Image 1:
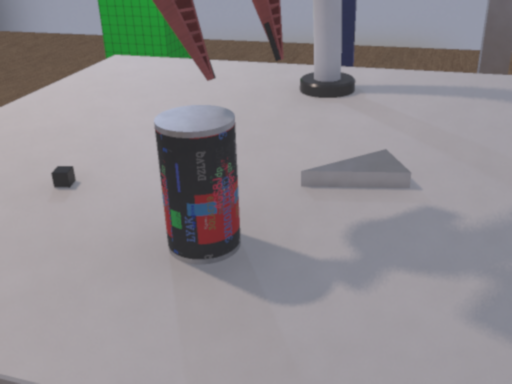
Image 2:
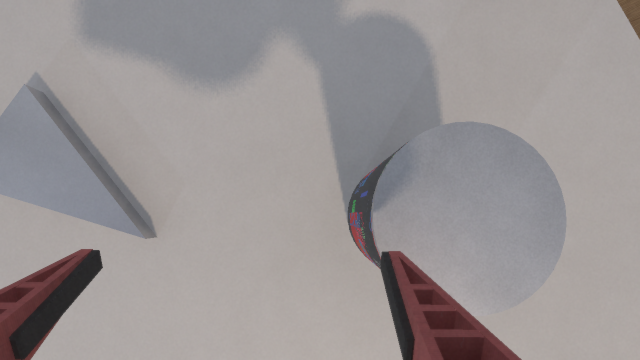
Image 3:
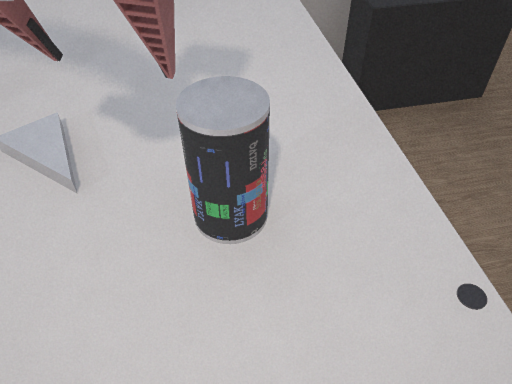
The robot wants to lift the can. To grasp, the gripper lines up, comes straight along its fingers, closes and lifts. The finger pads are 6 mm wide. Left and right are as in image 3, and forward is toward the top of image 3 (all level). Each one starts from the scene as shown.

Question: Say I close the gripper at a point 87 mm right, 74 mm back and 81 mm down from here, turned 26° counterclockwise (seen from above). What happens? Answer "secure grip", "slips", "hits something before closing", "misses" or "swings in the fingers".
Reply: misses

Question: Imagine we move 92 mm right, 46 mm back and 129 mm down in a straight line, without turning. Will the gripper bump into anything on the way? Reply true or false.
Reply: true

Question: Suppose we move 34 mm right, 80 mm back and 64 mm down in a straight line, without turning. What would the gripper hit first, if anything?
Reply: Nothing

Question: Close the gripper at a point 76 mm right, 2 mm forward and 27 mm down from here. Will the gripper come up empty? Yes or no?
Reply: No

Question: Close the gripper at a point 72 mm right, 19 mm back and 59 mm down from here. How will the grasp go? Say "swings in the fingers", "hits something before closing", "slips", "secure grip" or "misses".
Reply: secure grip

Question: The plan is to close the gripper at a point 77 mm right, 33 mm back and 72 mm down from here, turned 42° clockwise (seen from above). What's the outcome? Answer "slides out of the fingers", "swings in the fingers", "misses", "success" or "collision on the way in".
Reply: collision on the way in

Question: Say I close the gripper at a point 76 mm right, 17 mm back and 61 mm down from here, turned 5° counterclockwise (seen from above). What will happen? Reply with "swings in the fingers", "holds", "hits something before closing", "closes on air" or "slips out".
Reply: holds

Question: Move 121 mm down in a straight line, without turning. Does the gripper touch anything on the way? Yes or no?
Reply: Yes
